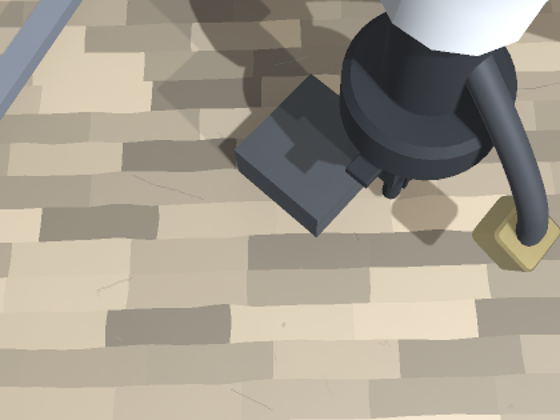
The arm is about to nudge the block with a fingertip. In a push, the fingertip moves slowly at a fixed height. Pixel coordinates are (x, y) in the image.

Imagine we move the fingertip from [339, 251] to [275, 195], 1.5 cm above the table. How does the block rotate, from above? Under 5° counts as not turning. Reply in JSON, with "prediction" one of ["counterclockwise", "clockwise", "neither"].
{"prediction": "clockwise"}
